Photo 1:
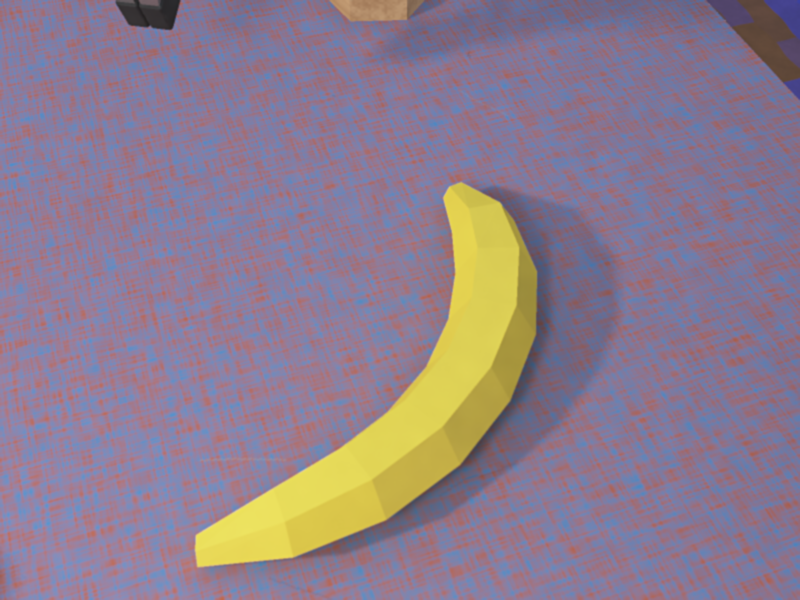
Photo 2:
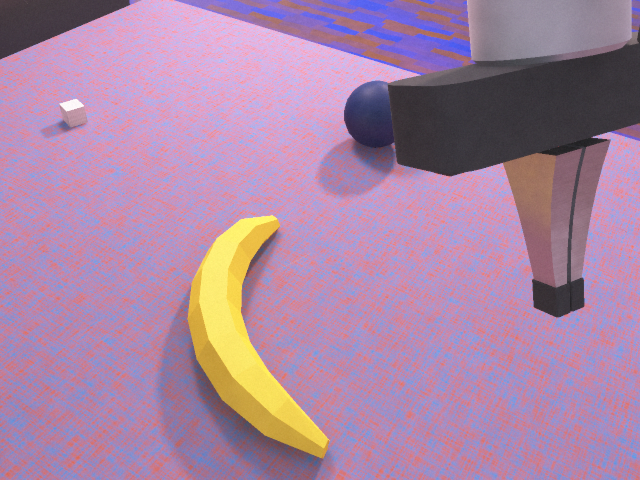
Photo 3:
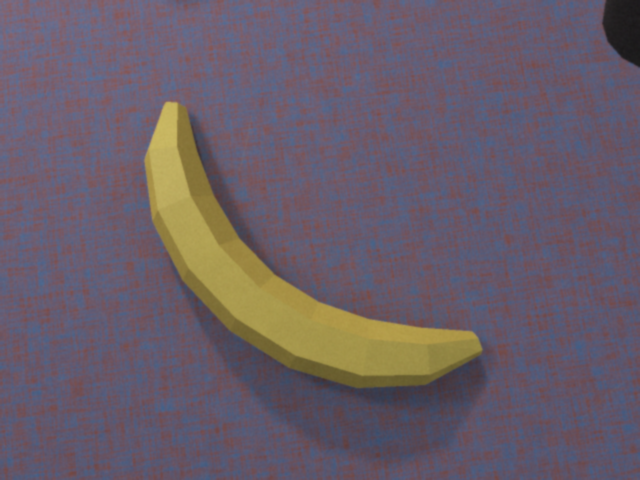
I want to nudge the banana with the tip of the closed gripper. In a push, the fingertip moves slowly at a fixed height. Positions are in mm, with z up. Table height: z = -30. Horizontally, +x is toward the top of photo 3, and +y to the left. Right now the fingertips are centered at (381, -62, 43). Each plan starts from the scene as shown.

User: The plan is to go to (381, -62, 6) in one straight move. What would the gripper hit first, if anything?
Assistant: Nothing

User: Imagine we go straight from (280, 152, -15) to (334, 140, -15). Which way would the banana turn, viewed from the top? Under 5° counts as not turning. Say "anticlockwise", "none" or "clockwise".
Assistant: clockwise

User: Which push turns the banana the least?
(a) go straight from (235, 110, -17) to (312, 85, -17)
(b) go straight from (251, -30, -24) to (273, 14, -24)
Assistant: (b)
